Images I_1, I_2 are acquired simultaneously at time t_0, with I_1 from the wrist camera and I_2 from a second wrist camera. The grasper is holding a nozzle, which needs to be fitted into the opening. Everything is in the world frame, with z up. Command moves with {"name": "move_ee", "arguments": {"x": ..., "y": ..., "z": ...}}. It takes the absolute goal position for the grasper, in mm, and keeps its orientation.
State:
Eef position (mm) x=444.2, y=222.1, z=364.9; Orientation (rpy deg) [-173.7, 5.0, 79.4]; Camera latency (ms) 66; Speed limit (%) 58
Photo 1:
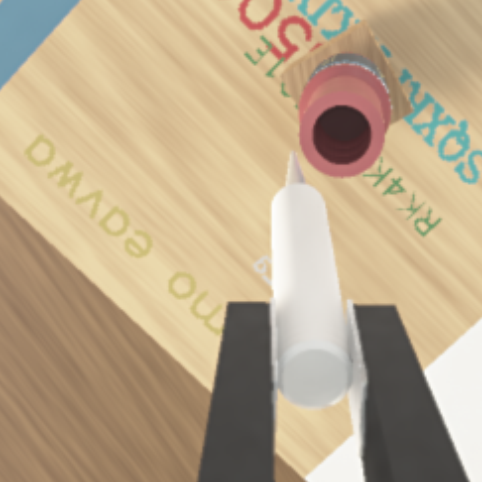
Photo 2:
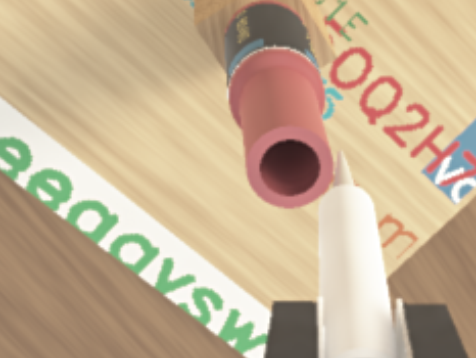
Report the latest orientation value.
[-173.7, 5.0, 79.4]
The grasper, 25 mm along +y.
{"name": "move_ee", "arguments": {"x": 444.2, "y": 247.1, "z": 364.9}}
